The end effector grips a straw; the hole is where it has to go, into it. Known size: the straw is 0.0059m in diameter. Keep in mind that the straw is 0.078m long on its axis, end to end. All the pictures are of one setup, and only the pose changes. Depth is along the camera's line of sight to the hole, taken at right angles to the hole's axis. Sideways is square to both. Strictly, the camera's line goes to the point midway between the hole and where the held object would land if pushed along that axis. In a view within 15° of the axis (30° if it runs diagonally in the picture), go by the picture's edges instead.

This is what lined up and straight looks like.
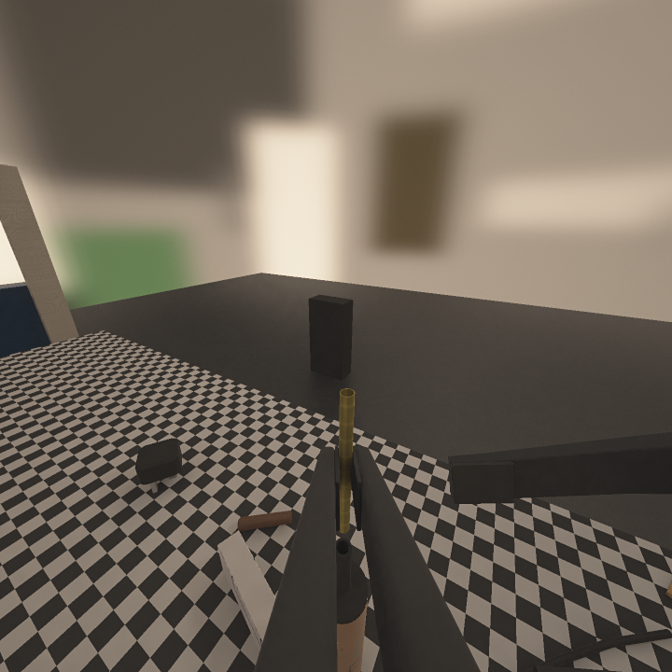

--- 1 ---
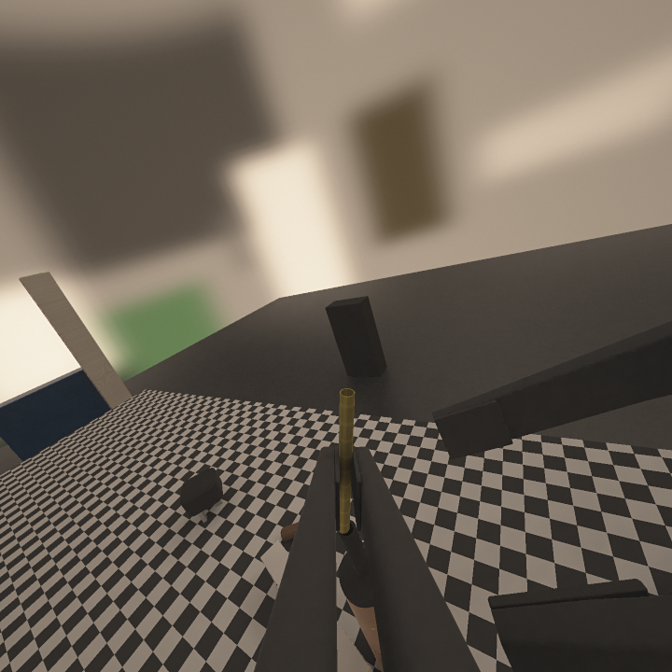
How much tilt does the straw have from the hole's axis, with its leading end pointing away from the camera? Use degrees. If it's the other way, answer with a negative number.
8

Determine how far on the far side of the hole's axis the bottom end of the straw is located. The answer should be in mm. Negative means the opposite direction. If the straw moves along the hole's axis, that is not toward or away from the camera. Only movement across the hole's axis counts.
-1.0

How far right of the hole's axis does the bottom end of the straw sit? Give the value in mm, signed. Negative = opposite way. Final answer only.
-1.2
